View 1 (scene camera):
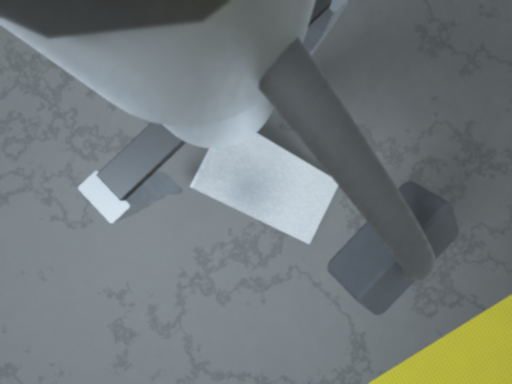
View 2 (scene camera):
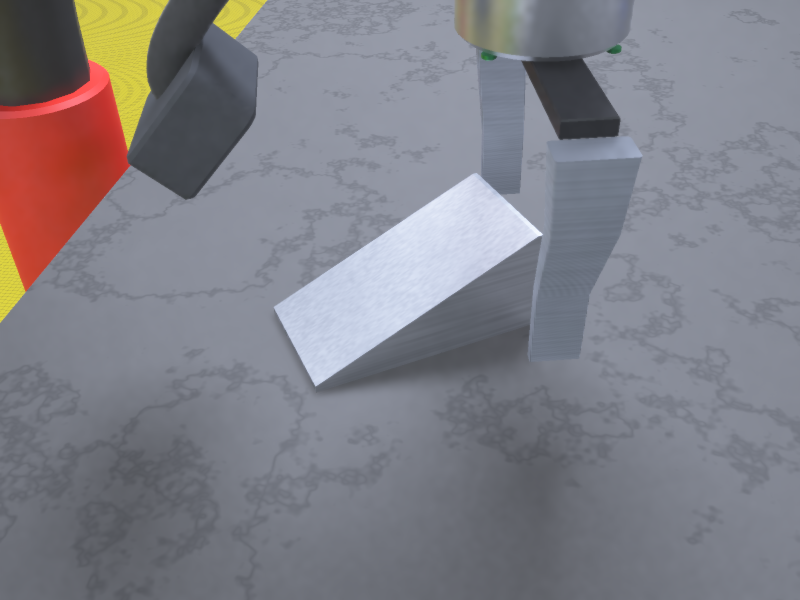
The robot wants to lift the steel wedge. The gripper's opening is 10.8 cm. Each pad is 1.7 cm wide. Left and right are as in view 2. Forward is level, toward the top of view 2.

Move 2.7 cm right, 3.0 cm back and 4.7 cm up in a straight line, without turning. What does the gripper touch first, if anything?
Nothing
